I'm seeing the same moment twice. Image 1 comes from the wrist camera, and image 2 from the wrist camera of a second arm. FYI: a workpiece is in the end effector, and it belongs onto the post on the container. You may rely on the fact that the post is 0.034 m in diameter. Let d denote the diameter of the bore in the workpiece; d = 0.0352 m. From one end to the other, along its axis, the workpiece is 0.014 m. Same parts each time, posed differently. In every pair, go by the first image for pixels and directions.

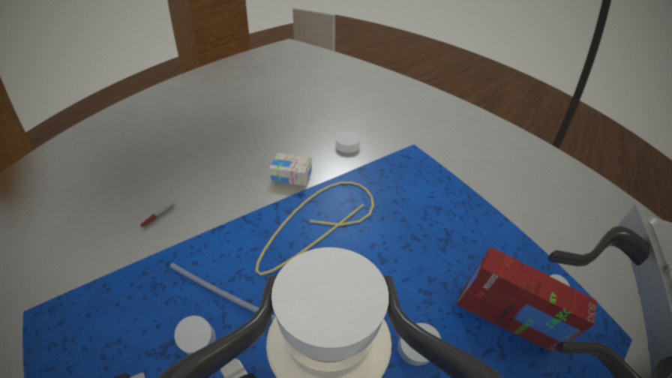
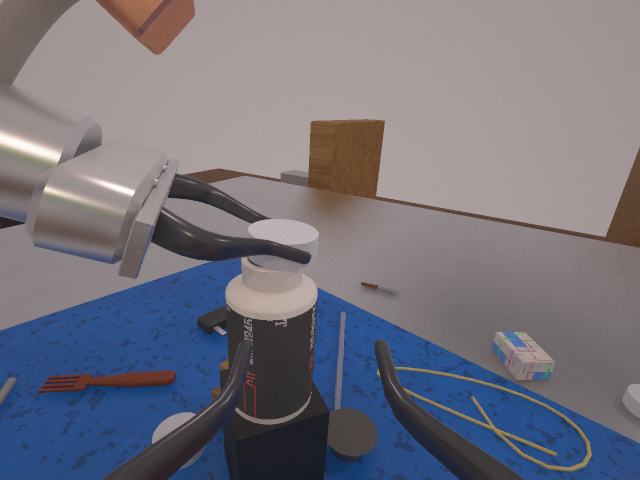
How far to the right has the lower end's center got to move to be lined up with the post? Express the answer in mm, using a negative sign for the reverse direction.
-0.3

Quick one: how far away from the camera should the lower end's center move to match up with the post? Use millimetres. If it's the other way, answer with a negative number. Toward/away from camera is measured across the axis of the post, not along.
-5.3
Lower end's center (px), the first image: (329, 311)

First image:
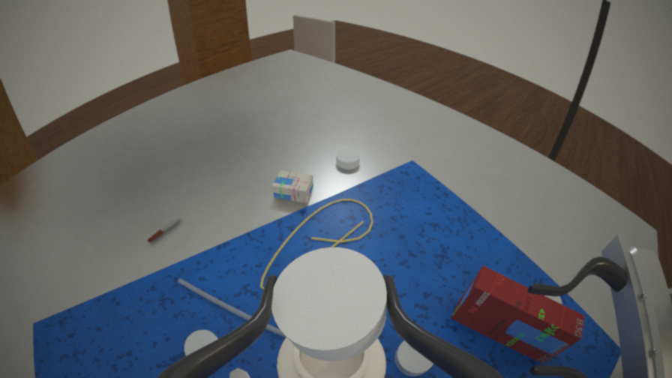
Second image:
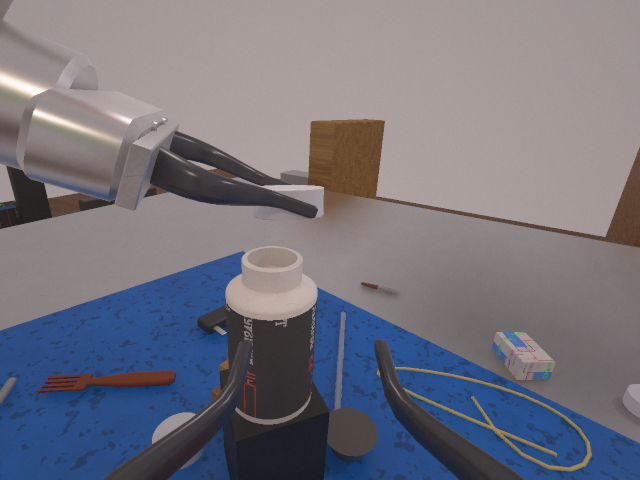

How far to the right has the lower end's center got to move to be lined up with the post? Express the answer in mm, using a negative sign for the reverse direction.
-0.4

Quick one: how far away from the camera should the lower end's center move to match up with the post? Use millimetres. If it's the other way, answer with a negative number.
-8.1
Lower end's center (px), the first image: (333, 311)

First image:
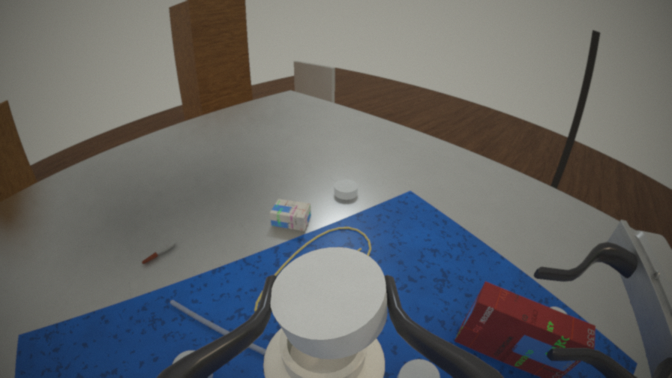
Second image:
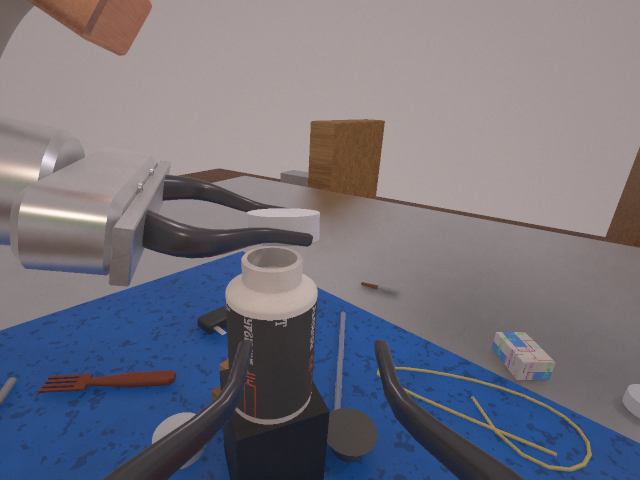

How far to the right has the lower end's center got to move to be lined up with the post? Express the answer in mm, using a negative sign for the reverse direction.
-4.0

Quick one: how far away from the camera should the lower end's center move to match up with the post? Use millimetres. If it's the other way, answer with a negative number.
-5.4
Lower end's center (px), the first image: (333, 312)

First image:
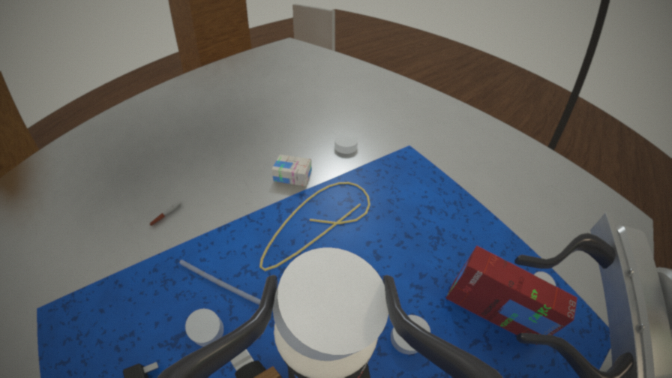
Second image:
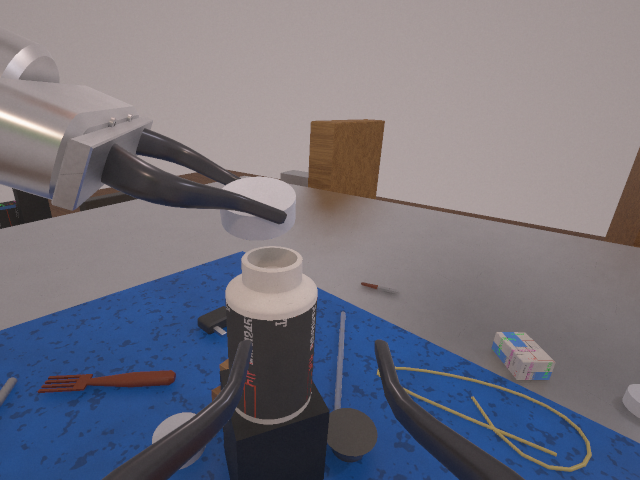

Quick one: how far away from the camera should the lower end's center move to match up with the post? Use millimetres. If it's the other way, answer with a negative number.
7.5
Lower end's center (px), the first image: (324, 310)

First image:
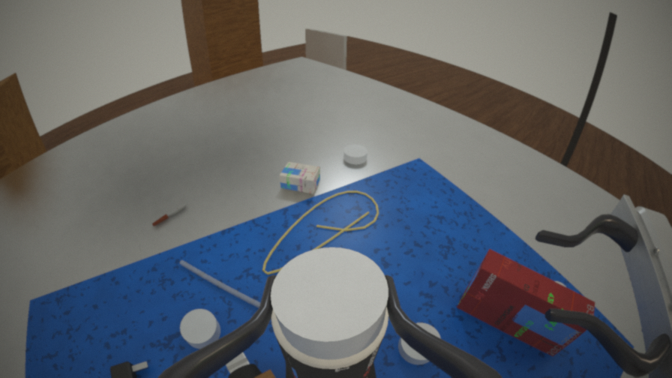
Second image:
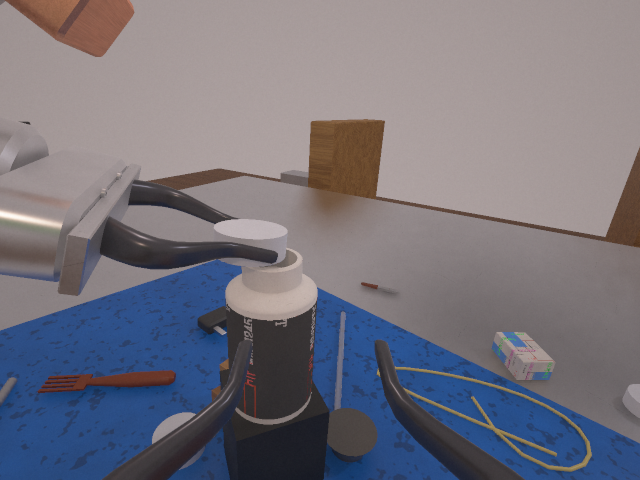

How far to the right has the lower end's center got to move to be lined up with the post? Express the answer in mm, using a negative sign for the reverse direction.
-0.7

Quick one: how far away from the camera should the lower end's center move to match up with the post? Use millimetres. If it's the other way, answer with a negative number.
12.6
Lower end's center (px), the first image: (331, 312)

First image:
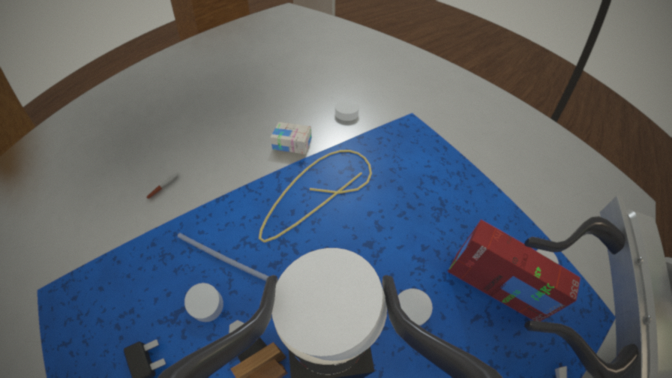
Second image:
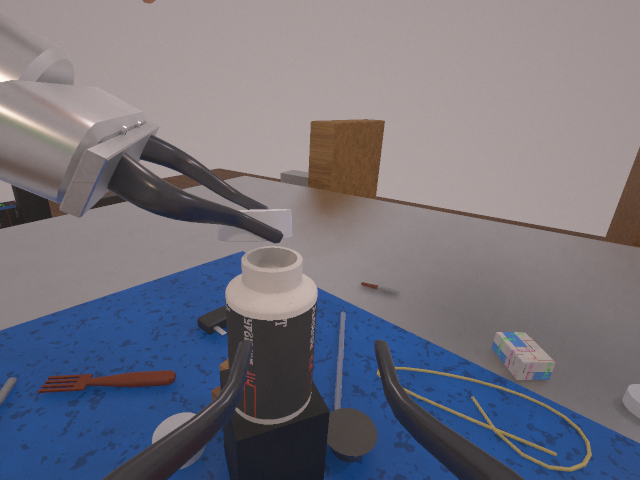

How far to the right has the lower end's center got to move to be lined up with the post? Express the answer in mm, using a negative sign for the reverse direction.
-3.4

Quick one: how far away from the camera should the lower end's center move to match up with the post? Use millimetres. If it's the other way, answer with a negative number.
9.5
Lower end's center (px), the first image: (335, 310)
